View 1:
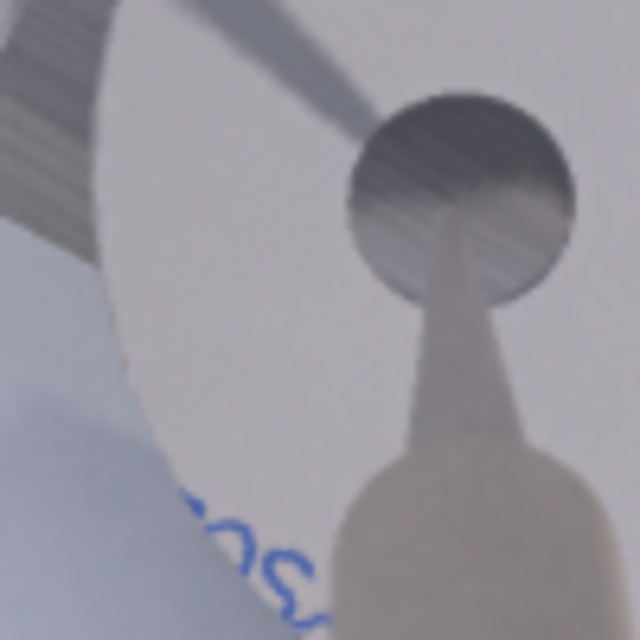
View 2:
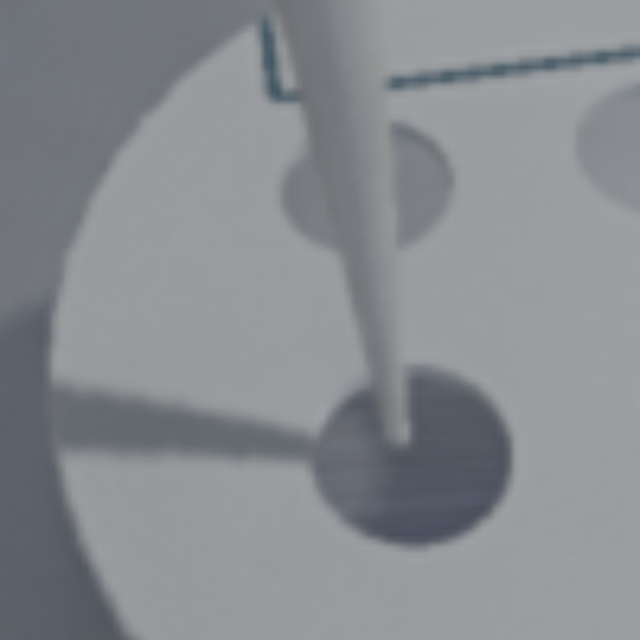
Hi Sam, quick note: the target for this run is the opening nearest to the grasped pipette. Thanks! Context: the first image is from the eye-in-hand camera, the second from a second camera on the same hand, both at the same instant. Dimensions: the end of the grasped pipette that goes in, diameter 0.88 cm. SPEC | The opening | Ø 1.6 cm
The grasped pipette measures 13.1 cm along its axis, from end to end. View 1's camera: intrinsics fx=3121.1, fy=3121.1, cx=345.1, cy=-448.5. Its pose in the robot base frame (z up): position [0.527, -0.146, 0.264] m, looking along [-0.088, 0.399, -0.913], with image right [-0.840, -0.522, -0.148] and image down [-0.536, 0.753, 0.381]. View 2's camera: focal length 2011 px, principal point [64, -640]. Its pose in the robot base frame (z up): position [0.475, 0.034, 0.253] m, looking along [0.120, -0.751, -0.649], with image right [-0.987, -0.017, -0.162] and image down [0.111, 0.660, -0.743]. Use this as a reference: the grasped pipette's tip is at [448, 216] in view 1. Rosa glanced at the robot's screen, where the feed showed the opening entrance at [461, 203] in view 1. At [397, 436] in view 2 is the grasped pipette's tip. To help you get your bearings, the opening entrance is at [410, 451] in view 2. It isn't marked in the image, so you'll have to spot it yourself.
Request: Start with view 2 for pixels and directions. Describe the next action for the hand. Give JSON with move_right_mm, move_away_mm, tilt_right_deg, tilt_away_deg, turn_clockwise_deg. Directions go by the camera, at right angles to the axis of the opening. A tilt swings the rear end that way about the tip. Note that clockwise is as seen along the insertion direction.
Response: {"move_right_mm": 0.8, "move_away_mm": 0.5, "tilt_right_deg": 0, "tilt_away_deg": 0, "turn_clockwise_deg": 0}
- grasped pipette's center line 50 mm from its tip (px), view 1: [473, 534]
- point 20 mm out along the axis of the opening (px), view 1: [473, 309]
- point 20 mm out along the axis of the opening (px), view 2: [383, 266]
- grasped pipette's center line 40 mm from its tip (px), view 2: [335, 44]
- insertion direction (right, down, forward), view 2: [0.17, 0.90, 0.39]
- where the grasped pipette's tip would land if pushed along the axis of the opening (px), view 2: [400, 457]
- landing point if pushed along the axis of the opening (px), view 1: [447, 204]
